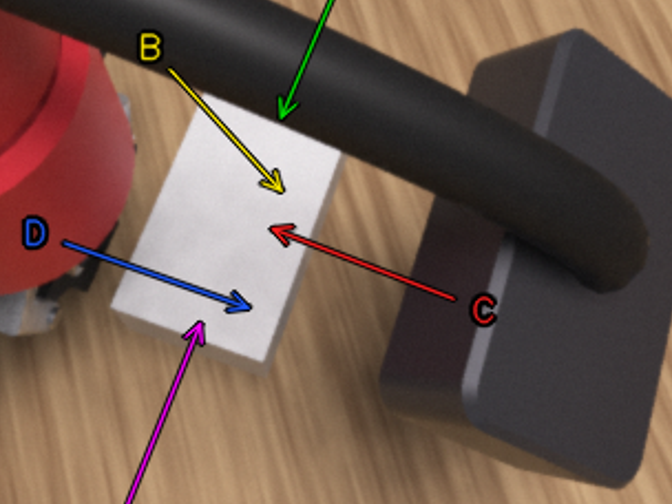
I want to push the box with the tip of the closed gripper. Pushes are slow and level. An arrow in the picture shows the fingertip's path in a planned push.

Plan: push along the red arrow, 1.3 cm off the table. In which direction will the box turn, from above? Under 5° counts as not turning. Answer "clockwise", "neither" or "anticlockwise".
neither
